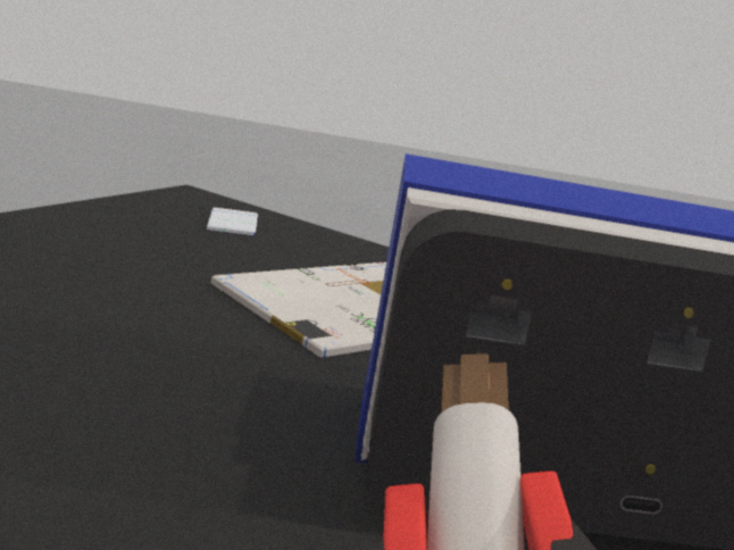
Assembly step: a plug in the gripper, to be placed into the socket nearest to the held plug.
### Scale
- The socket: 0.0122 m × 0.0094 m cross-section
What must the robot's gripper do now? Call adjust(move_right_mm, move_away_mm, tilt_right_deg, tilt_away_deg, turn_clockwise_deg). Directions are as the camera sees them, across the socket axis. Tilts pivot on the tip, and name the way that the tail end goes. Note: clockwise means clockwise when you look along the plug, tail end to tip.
adjust(6.4, -3.5, 6, -14, 14)
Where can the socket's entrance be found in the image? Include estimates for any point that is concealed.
(498, 324)
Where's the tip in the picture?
(476, 377)
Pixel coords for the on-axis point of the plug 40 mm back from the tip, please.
(475, 543)
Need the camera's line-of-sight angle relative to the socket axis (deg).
20.9 deg
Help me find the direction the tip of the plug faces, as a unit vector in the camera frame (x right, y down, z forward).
[-0.04, -0.46, 0.89]
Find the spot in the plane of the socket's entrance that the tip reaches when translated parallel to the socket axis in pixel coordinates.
(471, 346)
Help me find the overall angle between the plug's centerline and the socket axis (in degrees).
15.0 deg
